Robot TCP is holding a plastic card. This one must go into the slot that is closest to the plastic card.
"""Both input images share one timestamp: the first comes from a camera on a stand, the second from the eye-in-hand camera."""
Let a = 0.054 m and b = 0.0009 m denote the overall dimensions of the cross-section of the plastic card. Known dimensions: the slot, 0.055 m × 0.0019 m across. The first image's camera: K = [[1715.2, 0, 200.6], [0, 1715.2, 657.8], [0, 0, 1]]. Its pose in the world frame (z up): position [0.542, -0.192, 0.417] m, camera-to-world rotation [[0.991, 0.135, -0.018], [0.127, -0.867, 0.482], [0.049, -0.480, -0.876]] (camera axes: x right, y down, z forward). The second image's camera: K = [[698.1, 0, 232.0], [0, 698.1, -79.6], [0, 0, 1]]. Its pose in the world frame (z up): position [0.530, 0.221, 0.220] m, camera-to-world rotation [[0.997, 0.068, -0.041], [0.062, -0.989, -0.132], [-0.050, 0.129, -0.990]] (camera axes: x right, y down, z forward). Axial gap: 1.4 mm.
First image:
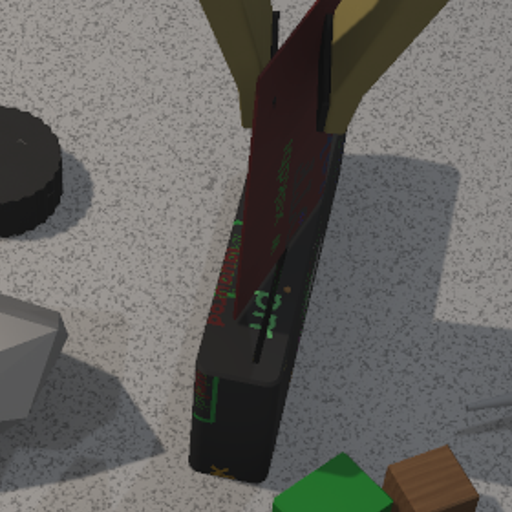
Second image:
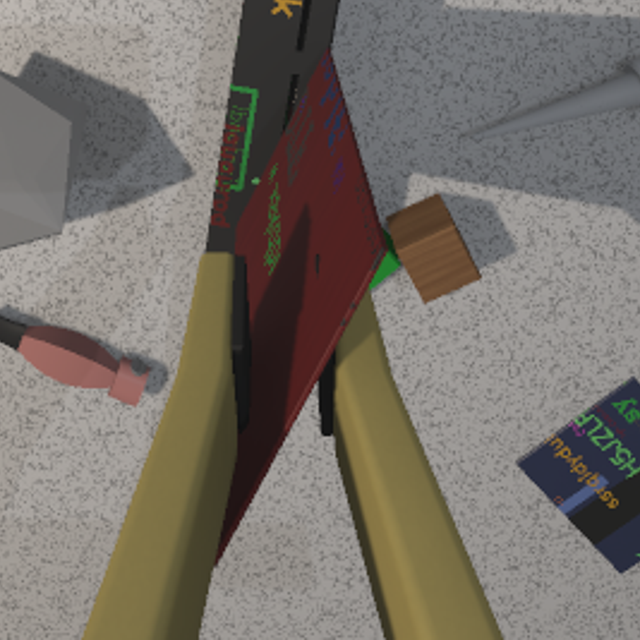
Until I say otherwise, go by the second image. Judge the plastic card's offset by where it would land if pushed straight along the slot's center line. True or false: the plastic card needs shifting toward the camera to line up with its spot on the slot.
False
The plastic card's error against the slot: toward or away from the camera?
Toward
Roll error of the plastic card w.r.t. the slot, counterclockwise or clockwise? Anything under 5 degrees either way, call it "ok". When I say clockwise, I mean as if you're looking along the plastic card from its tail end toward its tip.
clockwise
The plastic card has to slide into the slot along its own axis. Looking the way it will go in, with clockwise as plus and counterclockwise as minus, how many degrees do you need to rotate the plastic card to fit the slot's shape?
-16.5°
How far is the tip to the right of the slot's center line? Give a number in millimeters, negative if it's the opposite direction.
1.3
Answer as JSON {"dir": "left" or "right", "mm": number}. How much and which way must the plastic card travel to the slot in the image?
{"dir": "left", "mm": 1.3}
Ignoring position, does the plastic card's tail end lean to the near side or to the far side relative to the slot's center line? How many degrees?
0.0 degrees
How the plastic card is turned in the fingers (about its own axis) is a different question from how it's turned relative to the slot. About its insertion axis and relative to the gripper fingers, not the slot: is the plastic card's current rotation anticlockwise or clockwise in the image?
clockwise
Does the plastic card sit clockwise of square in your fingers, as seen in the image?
Yes
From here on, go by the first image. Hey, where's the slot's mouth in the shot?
[274, 287]
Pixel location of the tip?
[279, 256]
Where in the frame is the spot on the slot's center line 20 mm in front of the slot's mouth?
[280, 238]
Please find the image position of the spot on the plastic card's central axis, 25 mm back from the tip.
[287, 192]
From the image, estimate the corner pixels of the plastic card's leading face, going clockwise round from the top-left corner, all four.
[318, 197], [321, 198], [237, 317], [235, 316]
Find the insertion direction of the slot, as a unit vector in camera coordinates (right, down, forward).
[-0.05, 0.48, 0.88]
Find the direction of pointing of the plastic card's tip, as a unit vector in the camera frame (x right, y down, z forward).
[-0.05, 0.48, 0.88]
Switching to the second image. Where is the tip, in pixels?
[282, 138]
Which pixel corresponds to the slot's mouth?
[278, 174]
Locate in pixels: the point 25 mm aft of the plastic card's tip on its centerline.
[284, 187]
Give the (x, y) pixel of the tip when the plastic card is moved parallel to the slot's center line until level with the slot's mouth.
[282, 136]
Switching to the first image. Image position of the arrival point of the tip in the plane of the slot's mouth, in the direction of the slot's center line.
[278, 259]
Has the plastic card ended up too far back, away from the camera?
Yes
